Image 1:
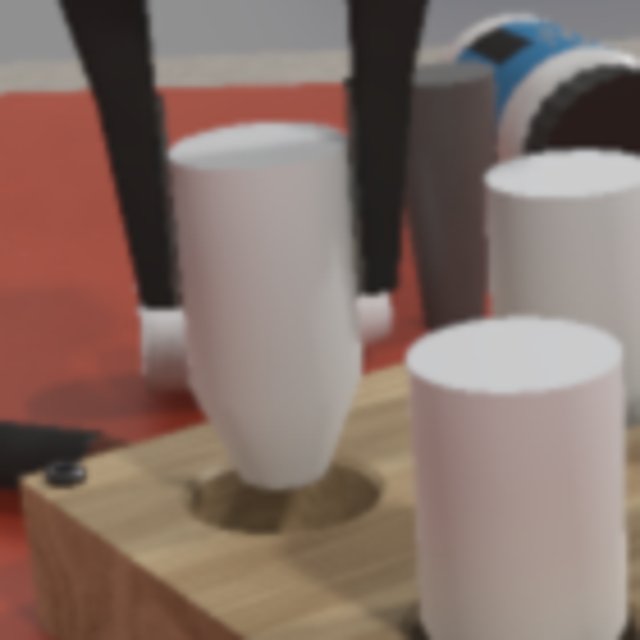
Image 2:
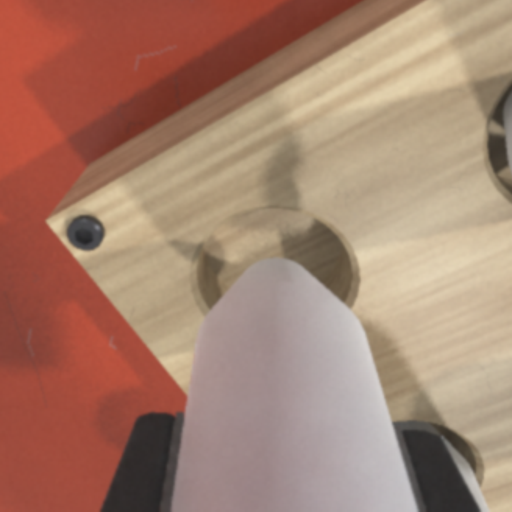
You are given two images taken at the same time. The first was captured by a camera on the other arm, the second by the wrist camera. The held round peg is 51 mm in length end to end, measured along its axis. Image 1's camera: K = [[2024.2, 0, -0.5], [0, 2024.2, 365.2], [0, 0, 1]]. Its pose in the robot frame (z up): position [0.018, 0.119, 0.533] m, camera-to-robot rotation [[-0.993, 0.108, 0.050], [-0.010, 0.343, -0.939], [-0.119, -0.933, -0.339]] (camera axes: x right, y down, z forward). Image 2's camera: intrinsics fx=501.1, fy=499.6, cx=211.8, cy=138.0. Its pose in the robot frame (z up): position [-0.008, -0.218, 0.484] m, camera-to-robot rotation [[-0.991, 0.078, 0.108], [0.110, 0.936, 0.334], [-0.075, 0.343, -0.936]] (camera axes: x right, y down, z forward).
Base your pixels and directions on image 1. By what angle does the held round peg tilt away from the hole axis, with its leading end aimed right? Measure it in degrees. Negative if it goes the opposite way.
0
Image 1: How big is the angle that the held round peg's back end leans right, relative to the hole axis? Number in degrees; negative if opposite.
0
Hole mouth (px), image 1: [282, 490]
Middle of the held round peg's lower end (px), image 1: [283, 470]
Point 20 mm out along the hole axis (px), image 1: [273, 367]
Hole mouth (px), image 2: [273, 280]
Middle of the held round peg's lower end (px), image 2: [276, 289]
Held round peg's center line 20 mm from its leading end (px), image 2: [282, 379]
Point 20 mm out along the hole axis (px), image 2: [279, 365]
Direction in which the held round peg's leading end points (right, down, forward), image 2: [0.08, -0.34, 0.94]
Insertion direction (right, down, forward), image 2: [0.07, -0.34, 0.94]
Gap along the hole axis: 0.31 cm
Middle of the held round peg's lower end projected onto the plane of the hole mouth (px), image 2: [275, 278]
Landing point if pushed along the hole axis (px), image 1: [284, 489]
